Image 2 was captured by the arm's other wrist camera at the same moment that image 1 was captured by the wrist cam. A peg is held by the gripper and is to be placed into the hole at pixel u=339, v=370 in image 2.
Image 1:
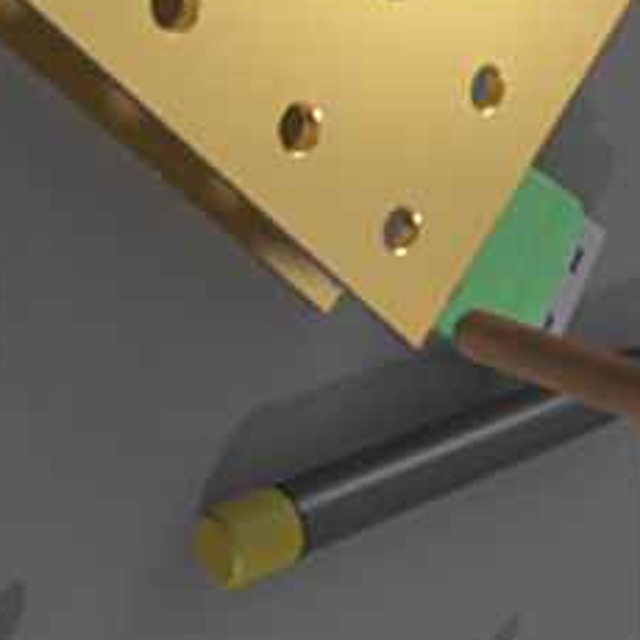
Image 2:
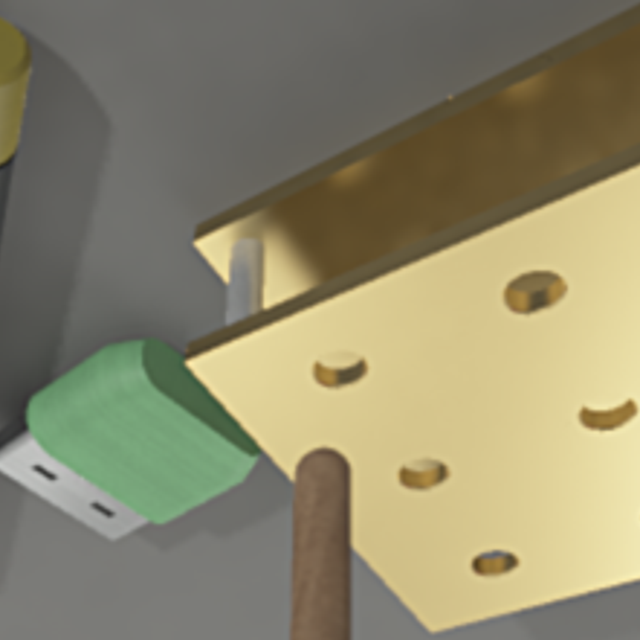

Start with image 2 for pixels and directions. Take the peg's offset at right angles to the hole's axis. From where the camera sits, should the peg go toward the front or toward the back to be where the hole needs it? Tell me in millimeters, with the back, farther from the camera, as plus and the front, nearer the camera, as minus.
+13.0 mm

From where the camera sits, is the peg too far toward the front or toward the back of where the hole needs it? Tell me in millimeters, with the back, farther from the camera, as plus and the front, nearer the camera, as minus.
-13.0 mm
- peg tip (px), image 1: (460, 327)
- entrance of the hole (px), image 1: (400, 229)
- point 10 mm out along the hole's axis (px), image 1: (447, 243)
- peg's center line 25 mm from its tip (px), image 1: (607, 381)
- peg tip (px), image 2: (323, 453)
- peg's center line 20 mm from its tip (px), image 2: (321, 597)
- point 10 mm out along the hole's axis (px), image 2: (339, 429)
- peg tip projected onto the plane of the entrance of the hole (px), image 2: (325, 299)
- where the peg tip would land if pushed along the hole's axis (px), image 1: (341, 284)

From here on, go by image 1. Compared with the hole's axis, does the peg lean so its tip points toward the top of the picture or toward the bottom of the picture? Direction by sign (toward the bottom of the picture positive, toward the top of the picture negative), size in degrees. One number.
0

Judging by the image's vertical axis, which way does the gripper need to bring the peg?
Up

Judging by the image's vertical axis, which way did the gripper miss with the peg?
Down
